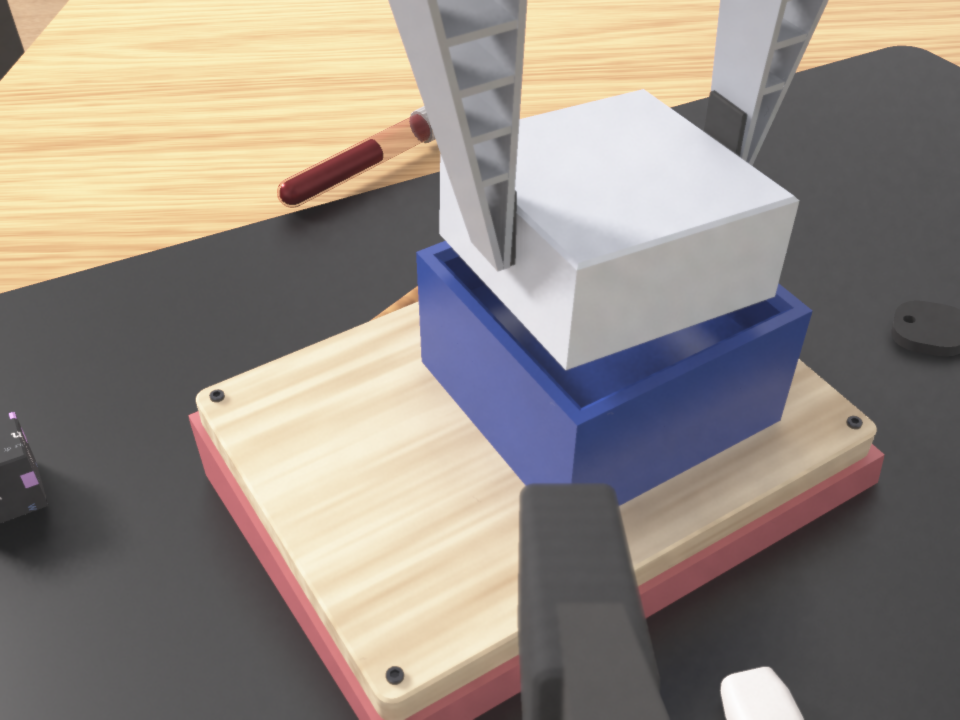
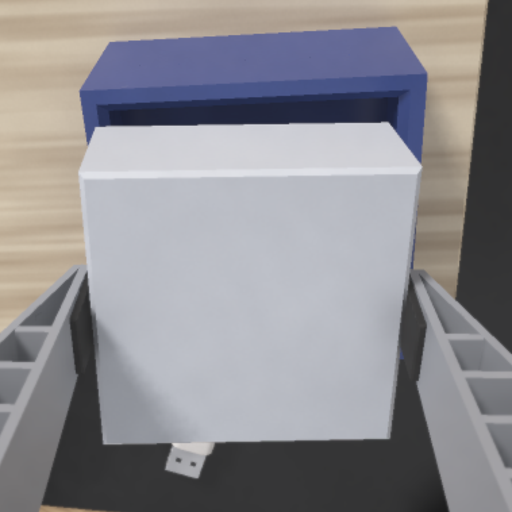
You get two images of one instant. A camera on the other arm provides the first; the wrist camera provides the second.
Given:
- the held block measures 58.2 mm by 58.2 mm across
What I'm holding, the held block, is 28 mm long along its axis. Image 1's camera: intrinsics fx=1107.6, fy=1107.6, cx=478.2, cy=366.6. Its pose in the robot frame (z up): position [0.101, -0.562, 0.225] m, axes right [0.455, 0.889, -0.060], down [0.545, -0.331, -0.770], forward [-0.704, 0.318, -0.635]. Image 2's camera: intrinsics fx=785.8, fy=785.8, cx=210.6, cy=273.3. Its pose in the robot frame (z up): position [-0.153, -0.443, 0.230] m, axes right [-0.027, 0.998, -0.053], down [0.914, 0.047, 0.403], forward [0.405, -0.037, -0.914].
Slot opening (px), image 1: [608, 280]
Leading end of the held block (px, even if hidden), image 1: [601, 267]
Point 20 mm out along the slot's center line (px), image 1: [616, 215]
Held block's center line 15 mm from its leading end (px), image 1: [608, 214]
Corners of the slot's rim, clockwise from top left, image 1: [443, 256], [630, 182], [782, 306], [582, 402]
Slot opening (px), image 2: [256, 236]
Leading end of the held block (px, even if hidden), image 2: [241, 254]
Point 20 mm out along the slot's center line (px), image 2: [257, 283]
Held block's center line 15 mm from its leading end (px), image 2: [245, 287]
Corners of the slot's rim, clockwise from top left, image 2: [107, 113], [400, 99], [385, 342], [138, 348]
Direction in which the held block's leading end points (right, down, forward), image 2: [-0.02, -0.46, 0.89]
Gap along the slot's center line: 6.4 mm
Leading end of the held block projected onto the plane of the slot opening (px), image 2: [241, 240]
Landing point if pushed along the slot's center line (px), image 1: [599, 287]
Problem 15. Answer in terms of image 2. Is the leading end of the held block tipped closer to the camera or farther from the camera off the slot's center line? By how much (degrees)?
3° farther
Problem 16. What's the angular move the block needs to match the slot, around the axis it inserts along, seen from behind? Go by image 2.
3 degrees counterclockwise
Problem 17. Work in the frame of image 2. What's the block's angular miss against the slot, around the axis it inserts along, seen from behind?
3 degrees clockwise
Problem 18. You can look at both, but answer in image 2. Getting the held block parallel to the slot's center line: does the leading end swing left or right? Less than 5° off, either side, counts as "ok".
ok
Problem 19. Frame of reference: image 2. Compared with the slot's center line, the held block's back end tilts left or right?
Right
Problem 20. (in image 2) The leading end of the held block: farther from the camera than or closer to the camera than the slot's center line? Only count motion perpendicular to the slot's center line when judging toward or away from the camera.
Farther
